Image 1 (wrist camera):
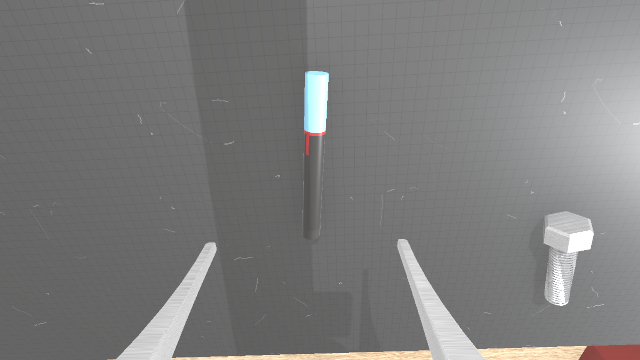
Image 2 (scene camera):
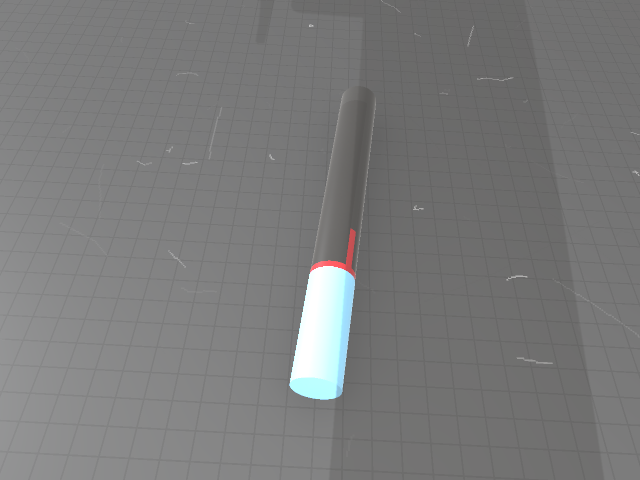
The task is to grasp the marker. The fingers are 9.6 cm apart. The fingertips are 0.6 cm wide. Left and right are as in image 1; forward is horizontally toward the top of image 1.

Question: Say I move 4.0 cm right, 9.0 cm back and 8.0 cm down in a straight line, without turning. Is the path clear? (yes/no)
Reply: yes
